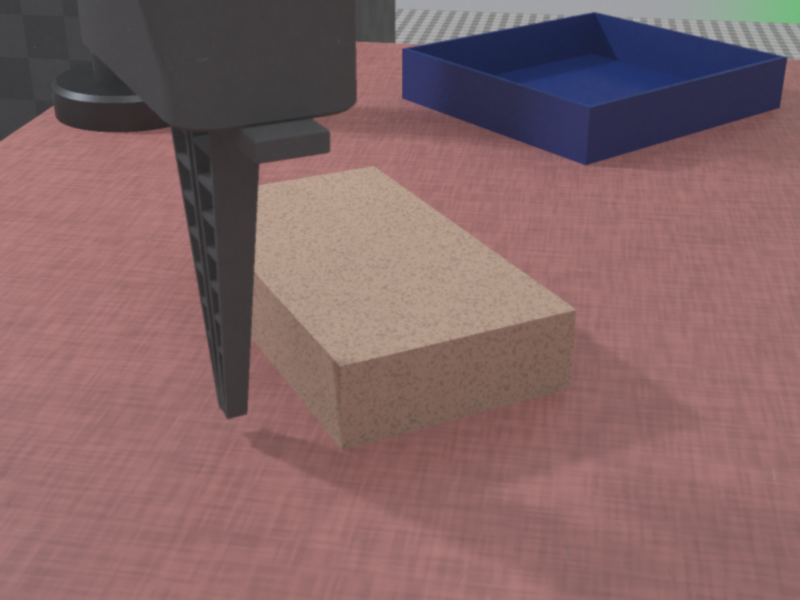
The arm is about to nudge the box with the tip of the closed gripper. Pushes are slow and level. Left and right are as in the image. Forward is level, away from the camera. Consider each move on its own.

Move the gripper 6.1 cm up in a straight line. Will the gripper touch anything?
No.

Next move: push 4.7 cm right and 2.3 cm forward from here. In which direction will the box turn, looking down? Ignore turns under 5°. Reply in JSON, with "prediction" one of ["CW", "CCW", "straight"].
{"prediction": "CCW"}

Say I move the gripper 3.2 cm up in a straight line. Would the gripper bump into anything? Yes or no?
No

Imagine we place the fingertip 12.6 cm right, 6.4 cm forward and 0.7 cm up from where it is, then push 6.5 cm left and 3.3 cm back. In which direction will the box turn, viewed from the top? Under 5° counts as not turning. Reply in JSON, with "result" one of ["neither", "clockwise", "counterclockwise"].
{"result": "clockwise"}

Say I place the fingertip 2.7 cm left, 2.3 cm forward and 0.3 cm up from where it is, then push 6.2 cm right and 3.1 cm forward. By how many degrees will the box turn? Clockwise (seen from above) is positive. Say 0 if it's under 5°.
-10

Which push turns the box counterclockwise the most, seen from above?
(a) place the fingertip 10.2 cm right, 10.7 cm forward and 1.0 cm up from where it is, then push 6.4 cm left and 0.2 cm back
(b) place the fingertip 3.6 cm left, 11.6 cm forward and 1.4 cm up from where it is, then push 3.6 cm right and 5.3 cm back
(a)

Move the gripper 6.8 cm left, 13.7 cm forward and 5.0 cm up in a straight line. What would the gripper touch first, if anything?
Nothing

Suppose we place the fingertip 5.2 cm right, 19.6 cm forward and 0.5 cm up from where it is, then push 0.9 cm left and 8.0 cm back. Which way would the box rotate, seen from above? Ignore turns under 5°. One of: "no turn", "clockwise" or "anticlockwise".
anticlockwise

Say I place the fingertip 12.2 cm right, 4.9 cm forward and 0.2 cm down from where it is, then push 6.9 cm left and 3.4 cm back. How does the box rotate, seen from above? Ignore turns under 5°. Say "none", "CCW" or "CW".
CW
